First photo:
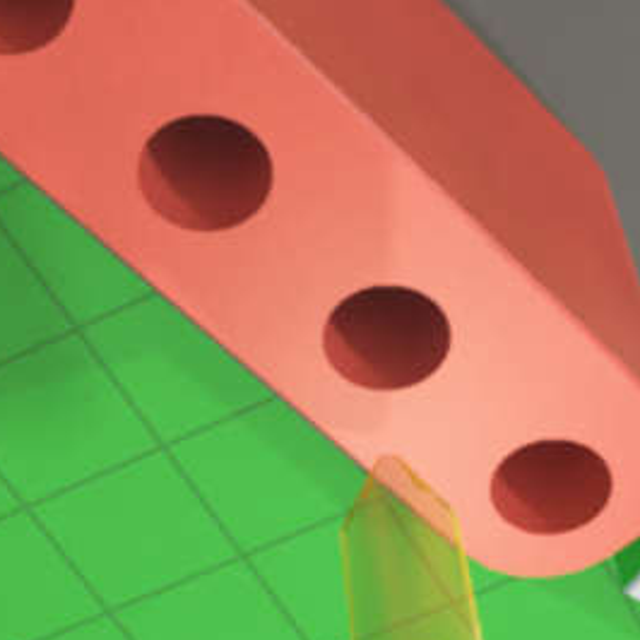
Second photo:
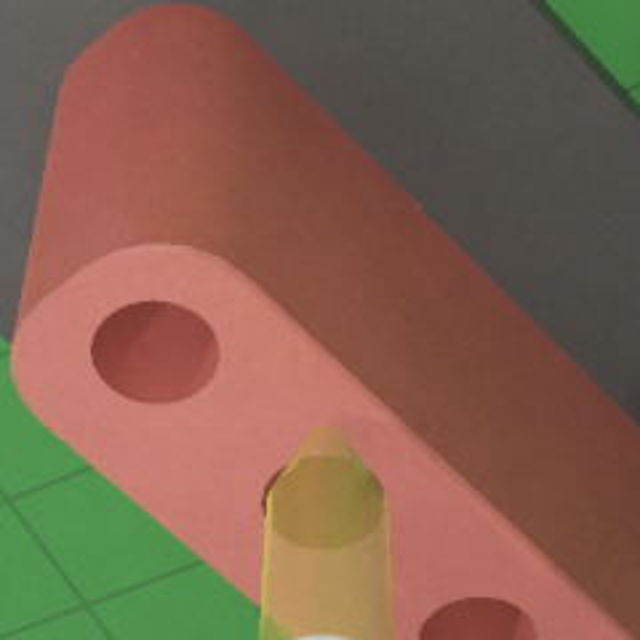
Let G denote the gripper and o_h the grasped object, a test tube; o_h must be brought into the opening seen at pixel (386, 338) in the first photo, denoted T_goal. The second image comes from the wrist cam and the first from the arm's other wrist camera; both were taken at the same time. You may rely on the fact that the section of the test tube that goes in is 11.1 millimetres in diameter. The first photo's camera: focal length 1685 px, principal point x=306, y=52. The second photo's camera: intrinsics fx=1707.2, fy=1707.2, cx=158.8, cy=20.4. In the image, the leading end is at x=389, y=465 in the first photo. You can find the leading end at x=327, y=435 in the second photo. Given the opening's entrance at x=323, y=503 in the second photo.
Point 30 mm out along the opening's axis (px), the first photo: x=403, y=558
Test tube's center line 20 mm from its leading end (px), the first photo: x=412, y=613
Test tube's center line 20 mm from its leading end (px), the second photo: x=326, y=591
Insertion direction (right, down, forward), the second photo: [0.04, -0.45, 0.89]
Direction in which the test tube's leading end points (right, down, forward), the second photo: [0.09, -0.46, 0.88]
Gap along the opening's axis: 3.9 mm
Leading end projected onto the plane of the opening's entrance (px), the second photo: x=325, y=408
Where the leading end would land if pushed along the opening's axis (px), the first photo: x=387, y=439
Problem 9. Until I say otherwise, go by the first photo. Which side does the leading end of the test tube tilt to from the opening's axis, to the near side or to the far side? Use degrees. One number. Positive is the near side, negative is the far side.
-1
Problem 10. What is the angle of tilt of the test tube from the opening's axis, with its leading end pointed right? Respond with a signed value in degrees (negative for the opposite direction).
-3
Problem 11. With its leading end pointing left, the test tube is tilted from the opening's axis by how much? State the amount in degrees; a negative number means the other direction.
3
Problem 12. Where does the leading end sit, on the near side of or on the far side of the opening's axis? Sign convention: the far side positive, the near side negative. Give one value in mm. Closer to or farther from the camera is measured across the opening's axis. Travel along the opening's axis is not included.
12.3
